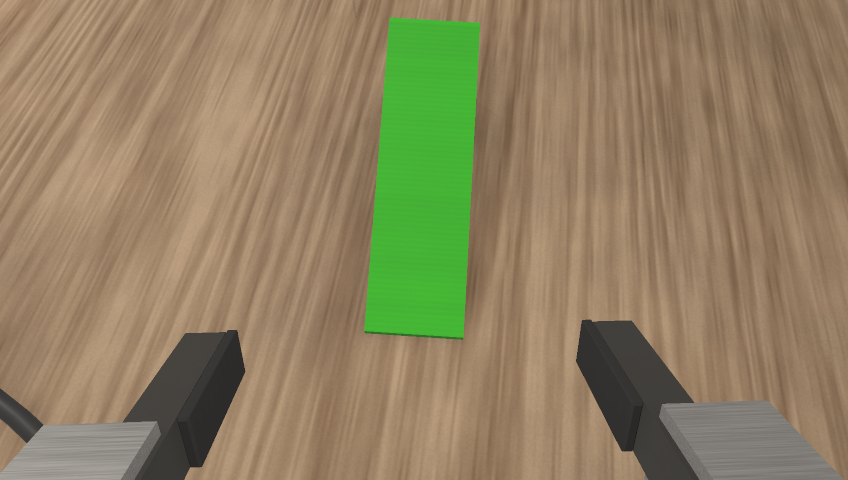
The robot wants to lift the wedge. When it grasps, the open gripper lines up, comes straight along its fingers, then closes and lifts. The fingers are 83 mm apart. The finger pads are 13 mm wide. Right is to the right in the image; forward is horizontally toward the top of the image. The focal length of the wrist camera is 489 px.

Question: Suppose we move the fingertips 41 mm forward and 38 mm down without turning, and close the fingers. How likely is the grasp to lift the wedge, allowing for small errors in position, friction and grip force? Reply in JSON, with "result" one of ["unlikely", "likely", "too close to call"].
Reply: {"result": "too close to call"}

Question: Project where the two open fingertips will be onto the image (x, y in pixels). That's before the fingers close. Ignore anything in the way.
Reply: (296, 258) and (531, 252)

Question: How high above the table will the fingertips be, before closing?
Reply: 15 mm
